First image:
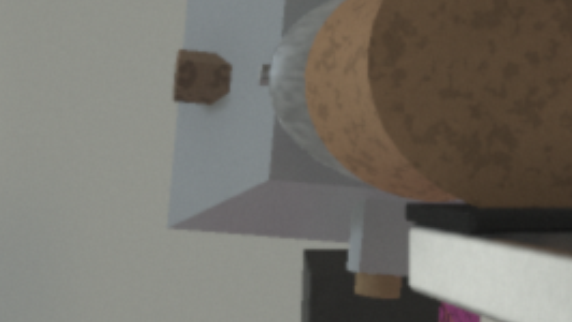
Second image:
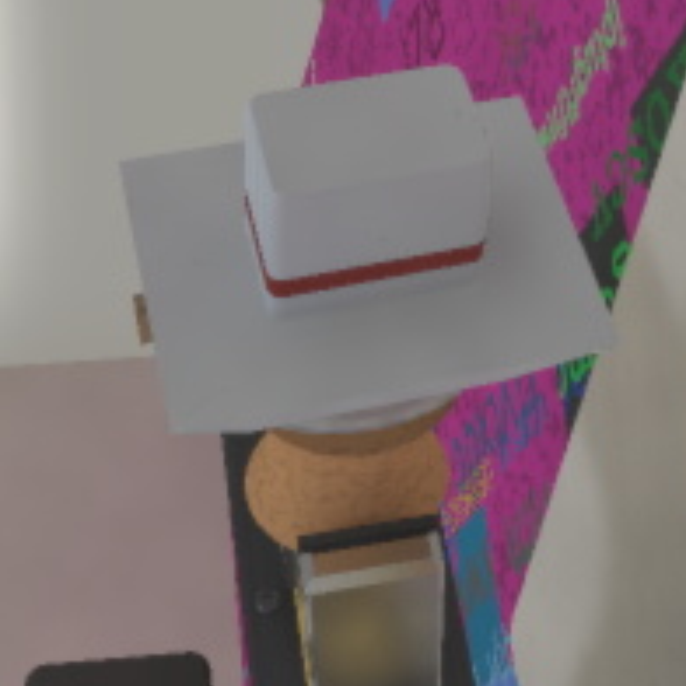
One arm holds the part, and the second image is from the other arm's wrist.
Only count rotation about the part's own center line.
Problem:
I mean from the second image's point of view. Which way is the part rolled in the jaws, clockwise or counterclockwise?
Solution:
counterclockwise
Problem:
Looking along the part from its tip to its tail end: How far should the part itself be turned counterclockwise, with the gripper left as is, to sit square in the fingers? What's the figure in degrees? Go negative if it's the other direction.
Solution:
-5
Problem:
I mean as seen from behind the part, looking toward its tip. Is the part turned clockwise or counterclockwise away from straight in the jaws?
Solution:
clockwise
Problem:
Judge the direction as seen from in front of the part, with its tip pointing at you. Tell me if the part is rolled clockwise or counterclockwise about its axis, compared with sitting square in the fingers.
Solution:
counterclockwise
